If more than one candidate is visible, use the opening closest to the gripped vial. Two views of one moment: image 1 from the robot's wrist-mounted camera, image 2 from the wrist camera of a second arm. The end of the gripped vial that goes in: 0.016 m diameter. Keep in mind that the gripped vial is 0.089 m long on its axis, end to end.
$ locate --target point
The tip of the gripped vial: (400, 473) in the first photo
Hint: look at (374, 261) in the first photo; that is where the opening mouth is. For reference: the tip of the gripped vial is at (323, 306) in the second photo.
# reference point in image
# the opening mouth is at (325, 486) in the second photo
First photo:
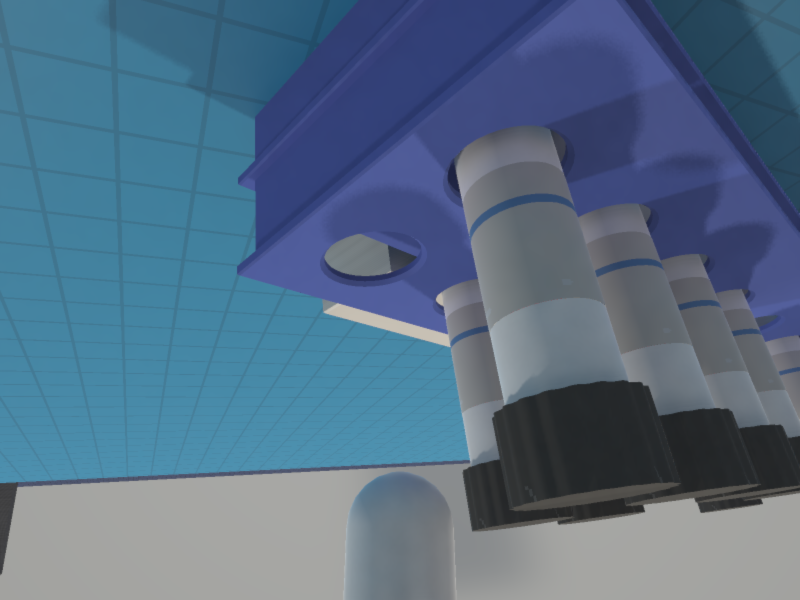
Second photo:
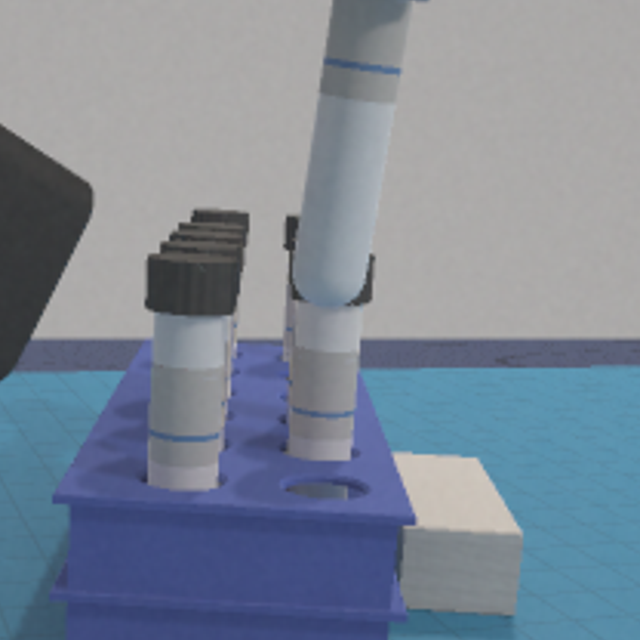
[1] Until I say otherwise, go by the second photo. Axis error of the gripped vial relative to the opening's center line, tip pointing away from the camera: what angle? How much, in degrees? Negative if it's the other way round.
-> 4.8
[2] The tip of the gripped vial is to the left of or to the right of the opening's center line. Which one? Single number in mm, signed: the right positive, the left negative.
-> -3.3
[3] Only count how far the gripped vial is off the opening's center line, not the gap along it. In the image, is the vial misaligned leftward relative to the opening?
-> Yes
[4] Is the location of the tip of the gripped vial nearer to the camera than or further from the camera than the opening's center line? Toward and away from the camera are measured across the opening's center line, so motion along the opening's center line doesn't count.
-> nearer
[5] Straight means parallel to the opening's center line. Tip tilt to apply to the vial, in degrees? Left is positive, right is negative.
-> -4.9°
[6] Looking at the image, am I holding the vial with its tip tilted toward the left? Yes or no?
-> Yes
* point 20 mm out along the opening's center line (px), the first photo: (385, 356)
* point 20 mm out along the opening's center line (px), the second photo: (331, 399)
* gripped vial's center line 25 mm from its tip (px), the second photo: (342, 191)
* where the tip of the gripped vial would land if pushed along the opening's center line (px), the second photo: (310, 489)
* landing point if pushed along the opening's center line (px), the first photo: (373, 248)
